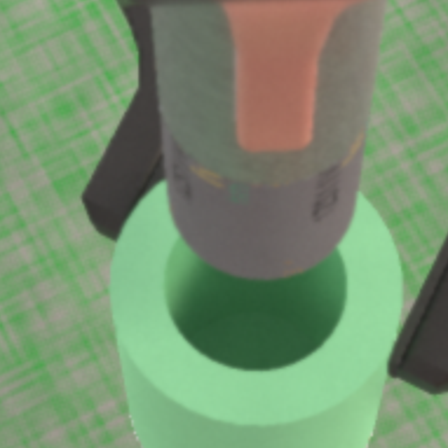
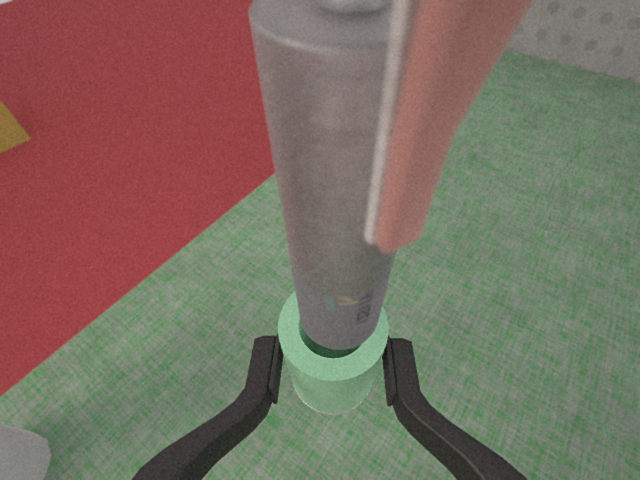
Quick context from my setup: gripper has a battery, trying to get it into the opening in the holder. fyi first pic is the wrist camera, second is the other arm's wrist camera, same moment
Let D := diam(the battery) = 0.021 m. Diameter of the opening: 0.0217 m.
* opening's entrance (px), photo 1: (255, 283)
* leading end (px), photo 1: (261, 192)
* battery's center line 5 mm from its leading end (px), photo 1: (262, 174)
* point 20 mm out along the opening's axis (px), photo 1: (256, 221)
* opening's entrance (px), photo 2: (333, 323)
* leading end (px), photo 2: (339, 311)
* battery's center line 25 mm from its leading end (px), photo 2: (341, 257)
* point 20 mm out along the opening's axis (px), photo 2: (333, 292)
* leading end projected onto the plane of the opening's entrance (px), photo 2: (337, 337)
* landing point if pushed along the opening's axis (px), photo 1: (259, 247)
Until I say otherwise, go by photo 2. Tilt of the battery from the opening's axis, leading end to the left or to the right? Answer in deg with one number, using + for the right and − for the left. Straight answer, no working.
0
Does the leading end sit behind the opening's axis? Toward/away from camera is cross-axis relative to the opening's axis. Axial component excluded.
no
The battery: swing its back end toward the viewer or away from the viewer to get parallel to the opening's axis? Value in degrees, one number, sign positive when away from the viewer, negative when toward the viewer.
0
